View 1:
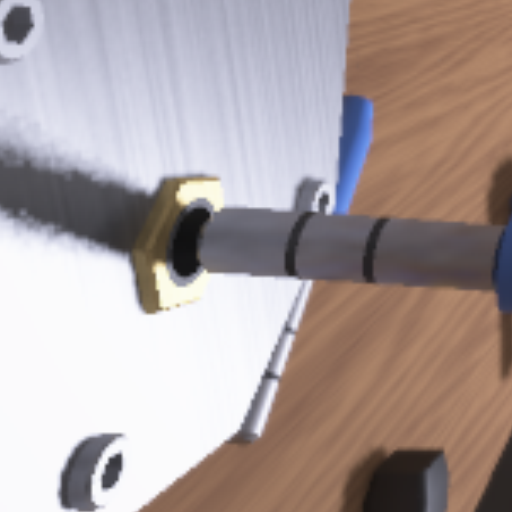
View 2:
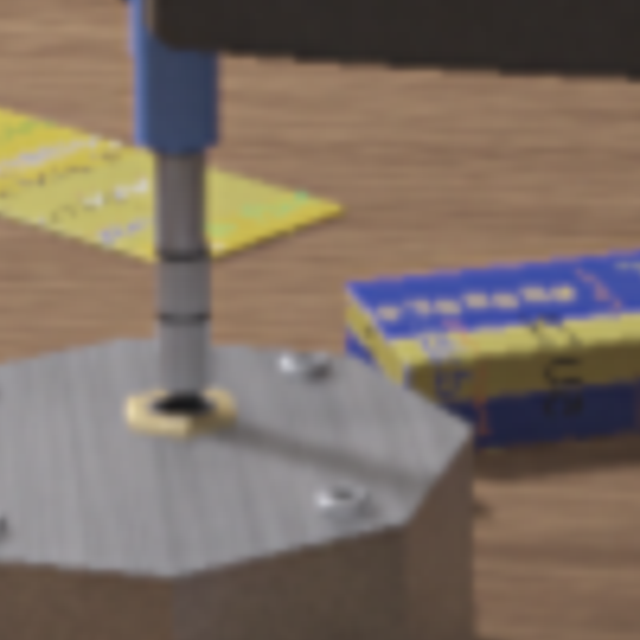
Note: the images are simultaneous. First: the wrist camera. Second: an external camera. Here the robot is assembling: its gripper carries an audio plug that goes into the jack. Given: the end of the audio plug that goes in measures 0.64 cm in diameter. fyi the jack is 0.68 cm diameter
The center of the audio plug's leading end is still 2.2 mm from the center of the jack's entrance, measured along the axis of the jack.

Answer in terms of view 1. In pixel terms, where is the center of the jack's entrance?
[192, 241]

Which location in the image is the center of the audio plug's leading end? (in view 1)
[209, 238]

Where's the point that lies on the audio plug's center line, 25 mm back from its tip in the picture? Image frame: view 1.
[461, 255]

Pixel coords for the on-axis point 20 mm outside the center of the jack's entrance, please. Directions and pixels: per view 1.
[393, 243]

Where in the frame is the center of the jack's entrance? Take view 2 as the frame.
[181, 405]

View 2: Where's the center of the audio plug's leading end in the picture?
[186, 390]

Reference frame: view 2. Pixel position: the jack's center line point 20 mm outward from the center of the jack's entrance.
[174, 244]

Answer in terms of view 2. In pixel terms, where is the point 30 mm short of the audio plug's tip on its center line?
[179, 141]

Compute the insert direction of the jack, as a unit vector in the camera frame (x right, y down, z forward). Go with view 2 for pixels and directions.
[0.04, 0.94, 0.34]

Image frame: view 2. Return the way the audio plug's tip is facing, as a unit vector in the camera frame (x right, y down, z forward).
[0.03, 0.96, 0.28]

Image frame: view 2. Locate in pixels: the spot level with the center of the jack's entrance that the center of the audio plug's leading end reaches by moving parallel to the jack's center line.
[187, 408]

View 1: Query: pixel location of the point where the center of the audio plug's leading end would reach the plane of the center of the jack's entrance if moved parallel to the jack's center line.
[187, 238]

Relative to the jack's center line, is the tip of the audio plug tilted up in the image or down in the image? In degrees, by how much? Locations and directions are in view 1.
up, 3°

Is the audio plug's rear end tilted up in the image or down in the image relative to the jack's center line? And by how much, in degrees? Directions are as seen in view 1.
down, 3°

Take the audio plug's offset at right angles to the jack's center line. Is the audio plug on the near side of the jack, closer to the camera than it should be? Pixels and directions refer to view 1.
Yes

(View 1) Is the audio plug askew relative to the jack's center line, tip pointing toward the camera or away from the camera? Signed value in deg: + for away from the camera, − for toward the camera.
-1

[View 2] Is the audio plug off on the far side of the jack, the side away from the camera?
No

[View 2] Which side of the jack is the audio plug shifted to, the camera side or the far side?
The camera side, 0.8 mm.
